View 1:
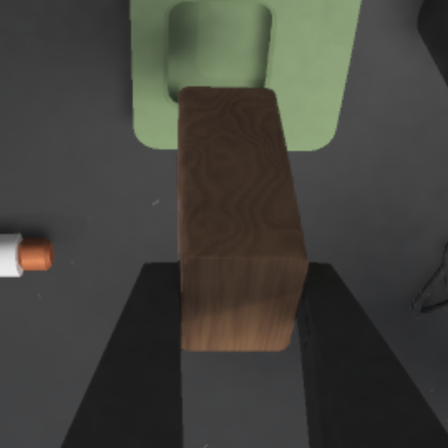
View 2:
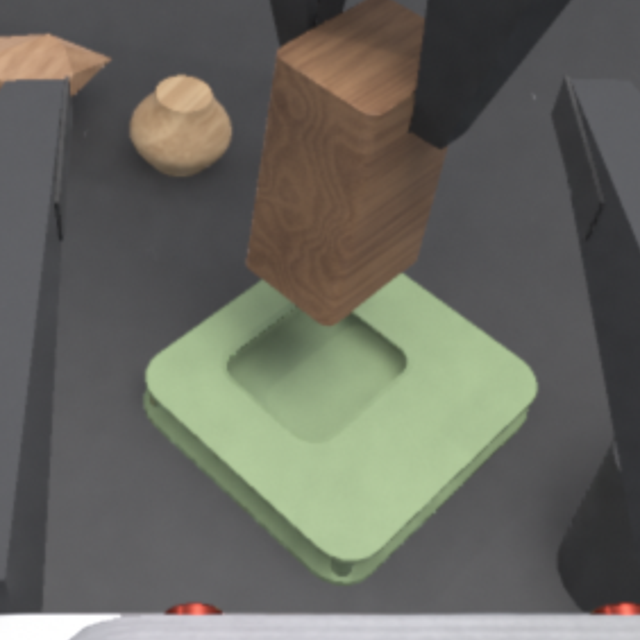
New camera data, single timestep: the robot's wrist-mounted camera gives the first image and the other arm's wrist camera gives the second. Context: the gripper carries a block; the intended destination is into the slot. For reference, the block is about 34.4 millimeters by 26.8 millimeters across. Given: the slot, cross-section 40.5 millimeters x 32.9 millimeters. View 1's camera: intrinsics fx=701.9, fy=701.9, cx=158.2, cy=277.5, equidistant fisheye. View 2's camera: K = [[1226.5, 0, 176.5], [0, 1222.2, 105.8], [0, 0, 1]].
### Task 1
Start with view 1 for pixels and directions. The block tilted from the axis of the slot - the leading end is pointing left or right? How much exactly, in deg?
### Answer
0°
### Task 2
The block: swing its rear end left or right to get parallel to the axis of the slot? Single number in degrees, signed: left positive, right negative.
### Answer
0
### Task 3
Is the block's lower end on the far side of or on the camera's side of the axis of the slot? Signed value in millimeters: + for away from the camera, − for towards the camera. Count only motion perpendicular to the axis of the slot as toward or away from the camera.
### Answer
2.2
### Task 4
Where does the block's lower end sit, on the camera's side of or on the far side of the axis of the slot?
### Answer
Far side
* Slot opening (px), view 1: (218, 57)
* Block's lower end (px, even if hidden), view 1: (224, 135)
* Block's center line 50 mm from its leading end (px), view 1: (236, 267)
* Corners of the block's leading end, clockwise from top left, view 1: (180, 86), (275, 88), (263, 179), (177, 178)
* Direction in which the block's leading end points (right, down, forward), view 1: [0.01, -0.76, 0.65]
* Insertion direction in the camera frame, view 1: [0.00, -0.76, 0.64]
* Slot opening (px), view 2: (318, 360)
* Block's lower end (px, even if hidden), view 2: (332, 260)
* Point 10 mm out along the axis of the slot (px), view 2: (323, 335)
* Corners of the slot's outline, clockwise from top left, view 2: (217, 363), (321, 285), (417, 358), (314, 446)
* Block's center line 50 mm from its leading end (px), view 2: (366, 97)
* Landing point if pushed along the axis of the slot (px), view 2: (309, 363)
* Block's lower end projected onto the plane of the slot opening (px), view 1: (215, 63)
